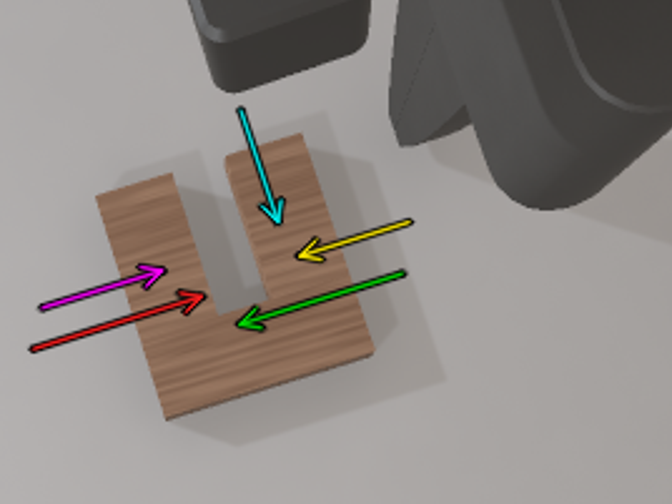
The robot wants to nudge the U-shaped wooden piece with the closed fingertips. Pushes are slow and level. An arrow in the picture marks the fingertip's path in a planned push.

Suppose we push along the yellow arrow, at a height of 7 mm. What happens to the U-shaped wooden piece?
It slides along with almost no turn.
